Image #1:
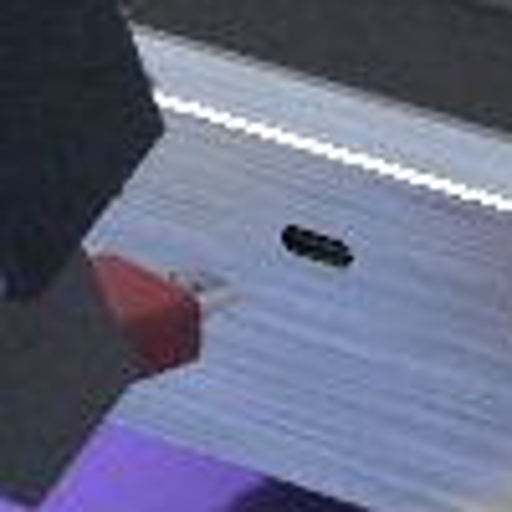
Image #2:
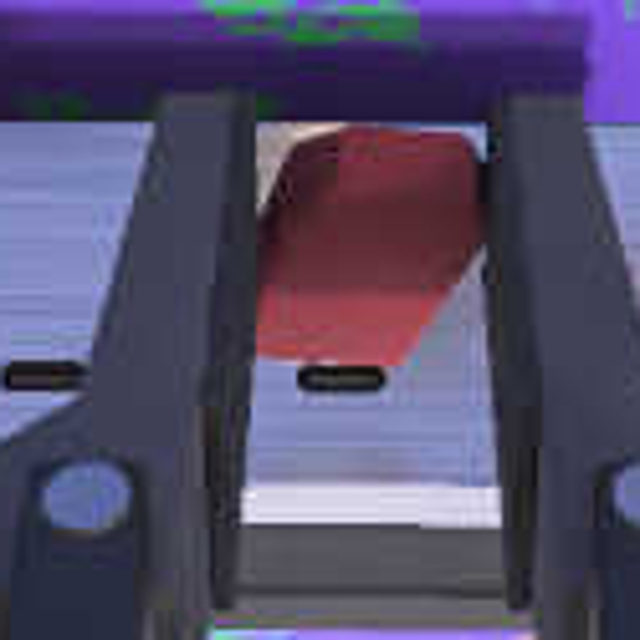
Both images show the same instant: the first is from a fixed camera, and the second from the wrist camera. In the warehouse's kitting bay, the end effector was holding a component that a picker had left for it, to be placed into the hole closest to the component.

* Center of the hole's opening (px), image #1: (316, 247)
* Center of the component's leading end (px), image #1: (212, 284)
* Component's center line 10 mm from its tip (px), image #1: (128, 313)
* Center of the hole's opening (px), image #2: (341, 377)
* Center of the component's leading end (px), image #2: (302, 350)
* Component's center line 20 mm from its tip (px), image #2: (348, 266)
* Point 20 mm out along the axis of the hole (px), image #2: (338, 304)
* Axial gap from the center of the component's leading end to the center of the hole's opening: 19.7 mm
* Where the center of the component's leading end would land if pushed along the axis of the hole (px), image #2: (308, 419)
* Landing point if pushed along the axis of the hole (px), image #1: (341, 217)
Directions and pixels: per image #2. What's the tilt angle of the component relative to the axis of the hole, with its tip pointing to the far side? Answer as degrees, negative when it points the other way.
1
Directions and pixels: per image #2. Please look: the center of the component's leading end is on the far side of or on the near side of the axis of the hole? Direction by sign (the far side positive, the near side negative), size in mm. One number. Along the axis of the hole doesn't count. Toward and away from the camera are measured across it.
-3.7
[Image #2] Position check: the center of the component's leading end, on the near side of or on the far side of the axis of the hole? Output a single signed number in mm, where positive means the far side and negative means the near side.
-3.7
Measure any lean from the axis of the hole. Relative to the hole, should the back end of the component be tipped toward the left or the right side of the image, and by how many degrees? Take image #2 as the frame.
Toward the left side, 12 degrees
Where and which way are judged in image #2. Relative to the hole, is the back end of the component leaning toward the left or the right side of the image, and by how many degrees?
Toward the right side, 12 degrees
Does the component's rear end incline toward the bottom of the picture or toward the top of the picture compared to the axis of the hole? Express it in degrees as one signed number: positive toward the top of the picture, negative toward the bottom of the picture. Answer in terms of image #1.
7
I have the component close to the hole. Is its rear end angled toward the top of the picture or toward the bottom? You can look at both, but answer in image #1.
Top
